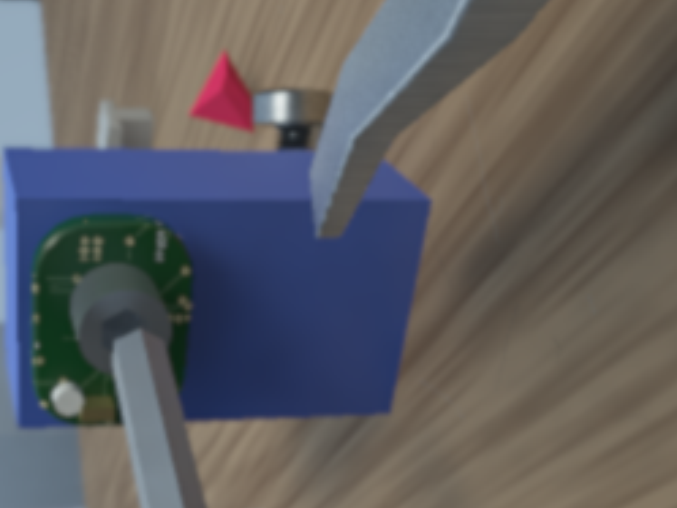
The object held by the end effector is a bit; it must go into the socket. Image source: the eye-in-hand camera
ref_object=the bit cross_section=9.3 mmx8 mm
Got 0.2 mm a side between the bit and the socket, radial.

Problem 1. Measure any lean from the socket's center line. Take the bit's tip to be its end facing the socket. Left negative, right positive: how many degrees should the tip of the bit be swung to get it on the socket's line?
-5°

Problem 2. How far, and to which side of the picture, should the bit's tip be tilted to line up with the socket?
5° to the left

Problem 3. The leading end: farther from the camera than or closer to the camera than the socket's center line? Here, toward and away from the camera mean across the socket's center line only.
closer

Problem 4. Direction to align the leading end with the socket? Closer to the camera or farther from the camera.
farther

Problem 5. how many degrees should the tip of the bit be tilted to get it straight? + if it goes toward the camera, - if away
-8°

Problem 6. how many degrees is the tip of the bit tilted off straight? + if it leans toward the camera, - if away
+8°
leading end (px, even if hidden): [137, 350]
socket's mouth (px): [125, 333]
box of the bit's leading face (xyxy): [115, 331, 159, 369]
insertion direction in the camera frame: [-0.21, -0.54, 0.82]
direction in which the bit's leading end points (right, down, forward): [-0.17, -0.66, 0.73]
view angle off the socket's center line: 27°
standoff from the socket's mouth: 13.1 mm
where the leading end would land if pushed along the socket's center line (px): [124, 317]
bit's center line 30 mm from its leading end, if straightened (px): [173, 443]
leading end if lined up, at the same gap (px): [138, 367]
